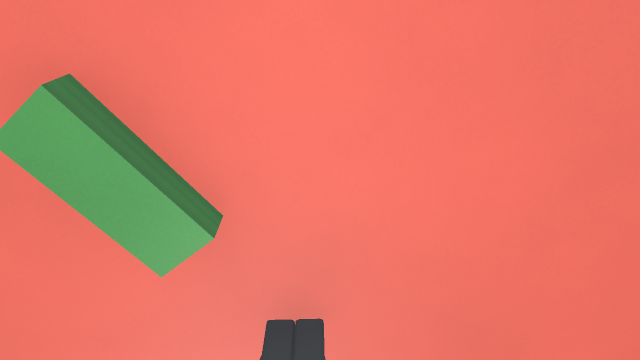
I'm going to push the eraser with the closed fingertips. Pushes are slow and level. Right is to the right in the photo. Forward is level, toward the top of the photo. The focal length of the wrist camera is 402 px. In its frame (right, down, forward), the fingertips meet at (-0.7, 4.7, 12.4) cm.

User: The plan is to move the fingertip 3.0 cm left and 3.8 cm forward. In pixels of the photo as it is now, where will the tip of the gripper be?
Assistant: (178, 226)

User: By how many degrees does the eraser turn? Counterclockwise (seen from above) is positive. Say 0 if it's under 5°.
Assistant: 0
